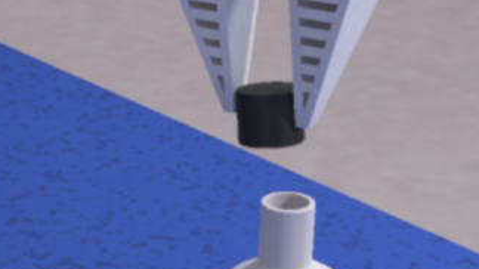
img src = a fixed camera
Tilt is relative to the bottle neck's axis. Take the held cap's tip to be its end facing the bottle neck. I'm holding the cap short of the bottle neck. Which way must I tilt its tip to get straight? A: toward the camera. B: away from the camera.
B

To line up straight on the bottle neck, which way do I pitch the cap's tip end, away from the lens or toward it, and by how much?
Away from the lens, 6°

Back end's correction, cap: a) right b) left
a
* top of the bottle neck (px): (288, 201)
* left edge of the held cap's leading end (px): (237, 142)
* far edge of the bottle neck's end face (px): (288, 191)
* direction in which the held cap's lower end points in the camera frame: [0.06, 0.94, 0.34]
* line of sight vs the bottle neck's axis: 68°
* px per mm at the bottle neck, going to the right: 3.4
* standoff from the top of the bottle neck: 18 mm
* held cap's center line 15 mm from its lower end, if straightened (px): (273, 90)
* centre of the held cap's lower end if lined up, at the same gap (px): (291, 142)
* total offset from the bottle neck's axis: 6 mm
